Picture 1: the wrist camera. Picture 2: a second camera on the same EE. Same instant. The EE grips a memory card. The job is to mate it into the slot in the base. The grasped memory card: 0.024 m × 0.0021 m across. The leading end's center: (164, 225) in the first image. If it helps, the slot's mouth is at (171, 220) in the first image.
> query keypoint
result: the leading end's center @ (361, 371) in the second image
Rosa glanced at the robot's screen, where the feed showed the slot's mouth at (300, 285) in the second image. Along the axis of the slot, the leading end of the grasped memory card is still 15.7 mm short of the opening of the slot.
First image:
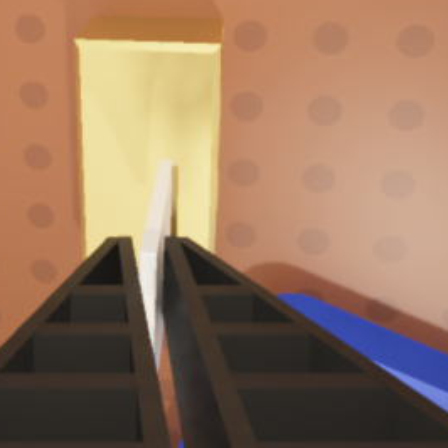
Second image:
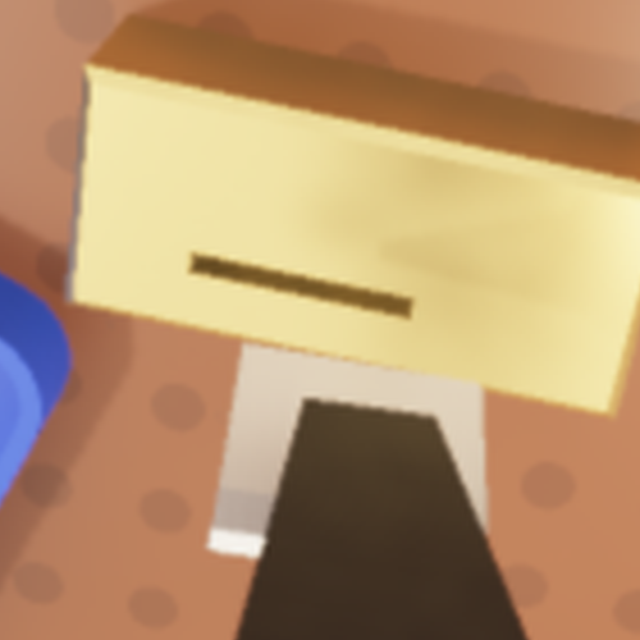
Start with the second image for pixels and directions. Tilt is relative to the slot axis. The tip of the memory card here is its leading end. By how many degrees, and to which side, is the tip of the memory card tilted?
6° to the left
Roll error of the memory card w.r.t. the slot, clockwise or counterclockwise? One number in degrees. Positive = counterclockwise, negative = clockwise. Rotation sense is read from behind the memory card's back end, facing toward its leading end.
-1
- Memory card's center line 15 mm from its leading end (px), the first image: (156, 270)
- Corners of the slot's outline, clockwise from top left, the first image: (164, 164), (178, 165), (177, 273), (164, 272)
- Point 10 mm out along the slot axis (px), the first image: (165, 249)
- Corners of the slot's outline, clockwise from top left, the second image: (190, 251), (414, 298), (410, 319), (187, 273)
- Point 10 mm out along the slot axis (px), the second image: (285, 326)
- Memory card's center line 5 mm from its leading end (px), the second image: (359, 397)
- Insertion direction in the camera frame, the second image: [0.11, -0.52, 0.85]
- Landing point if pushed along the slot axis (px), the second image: (380, 304)
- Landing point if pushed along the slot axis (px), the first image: (172, 181)
